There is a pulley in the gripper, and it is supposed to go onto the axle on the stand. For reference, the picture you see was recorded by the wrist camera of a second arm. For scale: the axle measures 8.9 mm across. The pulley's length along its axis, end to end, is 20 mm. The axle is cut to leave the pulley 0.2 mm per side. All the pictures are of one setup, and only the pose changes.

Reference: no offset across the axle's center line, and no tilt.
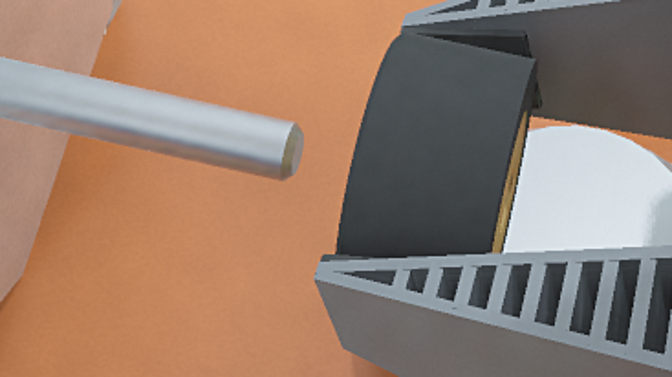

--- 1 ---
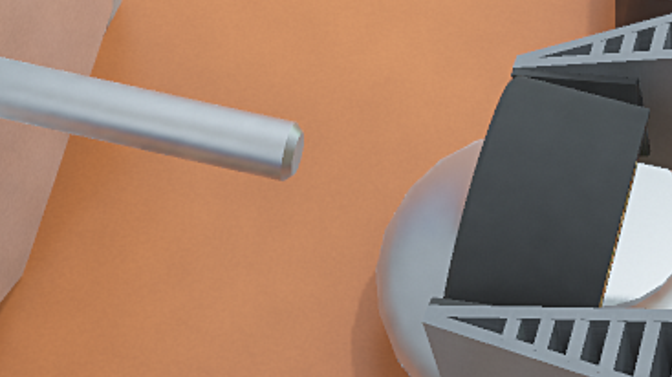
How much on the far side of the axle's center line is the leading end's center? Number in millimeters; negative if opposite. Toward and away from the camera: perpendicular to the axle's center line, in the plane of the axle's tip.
2.1

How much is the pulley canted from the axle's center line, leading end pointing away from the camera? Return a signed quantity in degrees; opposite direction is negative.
2

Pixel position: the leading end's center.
(478, 211)

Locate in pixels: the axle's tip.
(298, 153)

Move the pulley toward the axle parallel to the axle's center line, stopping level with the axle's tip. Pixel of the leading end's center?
(296, 171)

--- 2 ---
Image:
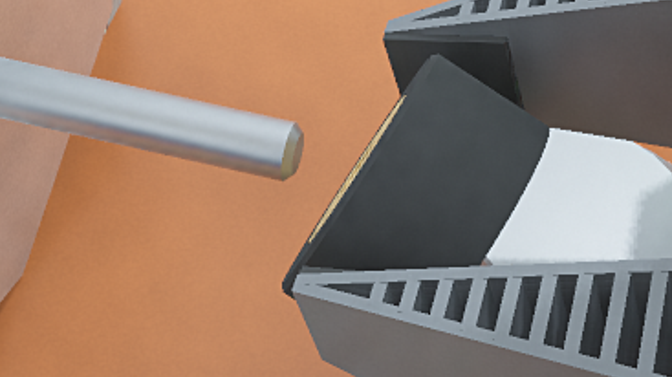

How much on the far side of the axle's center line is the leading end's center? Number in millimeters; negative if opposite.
2.3

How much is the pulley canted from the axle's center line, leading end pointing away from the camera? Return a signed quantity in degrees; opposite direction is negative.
-11

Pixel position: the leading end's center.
(356, 168)

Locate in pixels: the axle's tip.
(298, 153)

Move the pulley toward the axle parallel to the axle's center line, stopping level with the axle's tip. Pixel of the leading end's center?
(300, 156)

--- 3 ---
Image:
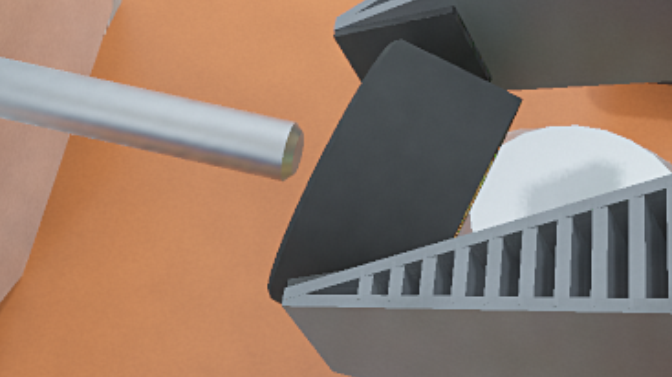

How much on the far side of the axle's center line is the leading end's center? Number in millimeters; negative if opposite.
-2.7

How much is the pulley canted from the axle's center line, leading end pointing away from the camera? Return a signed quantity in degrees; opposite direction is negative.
-3

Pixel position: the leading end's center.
(333, 165)

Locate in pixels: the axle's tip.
(298, 153)

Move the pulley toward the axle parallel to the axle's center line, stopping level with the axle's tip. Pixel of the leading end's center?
(293, 156)

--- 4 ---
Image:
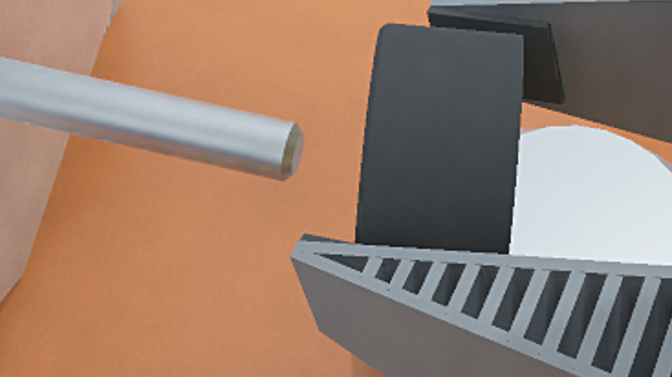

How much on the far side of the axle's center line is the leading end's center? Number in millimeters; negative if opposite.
-4.1

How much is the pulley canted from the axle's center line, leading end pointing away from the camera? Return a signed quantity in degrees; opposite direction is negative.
-6

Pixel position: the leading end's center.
(368, 166)

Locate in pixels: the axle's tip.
(298, 153)

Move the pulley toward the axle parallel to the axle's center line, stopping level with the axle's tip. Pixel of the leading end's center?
(293, 149)

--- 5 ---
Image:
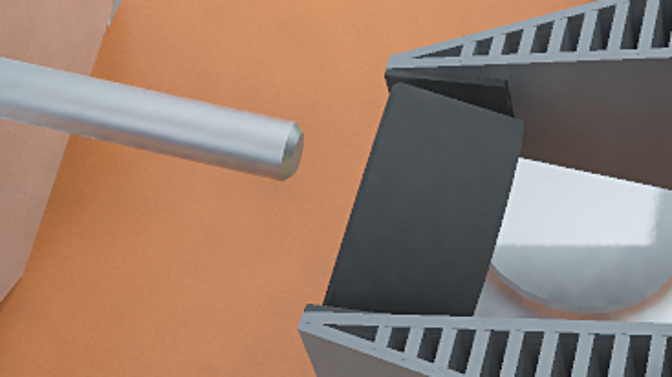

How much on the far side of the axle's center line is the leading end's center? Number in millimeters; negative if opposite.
7.6

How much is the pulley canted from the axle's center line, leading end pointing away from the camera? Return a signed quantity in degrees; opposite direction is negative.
-8

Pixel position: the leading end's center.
(353, 212)

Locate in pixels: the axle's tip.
(298, 153)

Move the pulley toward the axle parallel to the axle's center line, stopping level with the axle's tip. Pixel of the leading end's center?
(297, 199)

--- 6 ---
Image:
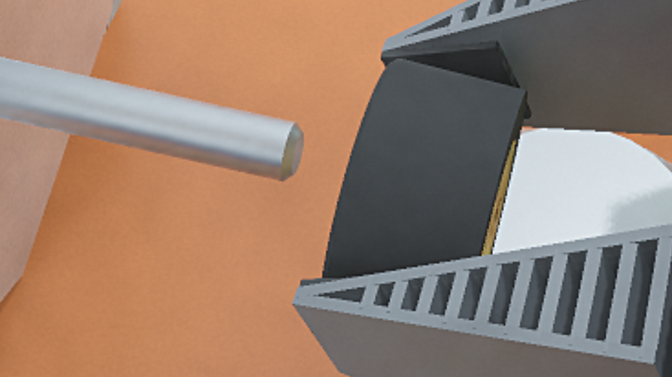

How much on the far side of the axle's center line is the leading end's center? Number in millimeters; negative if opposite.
3.4

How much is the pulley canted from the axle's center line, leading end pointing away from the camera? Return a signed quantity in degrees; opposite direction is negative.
-1

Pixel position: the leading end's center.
(359, 193)

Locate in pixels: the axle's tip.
(298, 153)

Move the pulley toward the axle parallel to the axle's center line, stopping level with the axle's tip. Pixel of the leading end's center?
(296, 178)

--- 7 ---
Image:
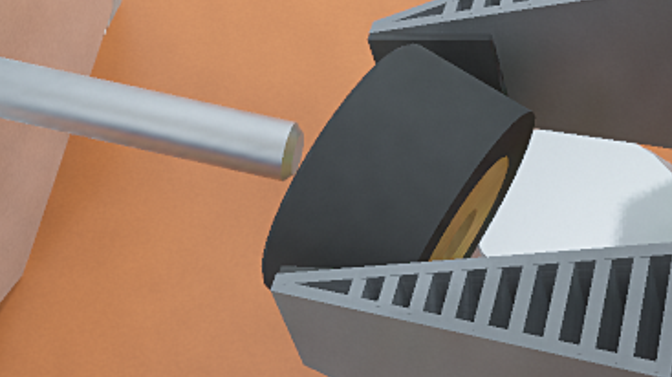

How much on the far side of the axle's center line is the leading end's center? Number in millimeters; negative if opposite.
0.1

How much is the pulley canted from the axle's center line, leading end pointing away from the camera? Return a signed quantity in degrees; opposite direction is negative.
5

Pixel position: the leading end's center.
(342, 164)

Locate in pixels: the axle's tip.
(298, 153)

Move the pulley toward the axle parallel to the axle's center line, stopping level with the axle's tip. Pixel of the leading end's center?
(298, 154)
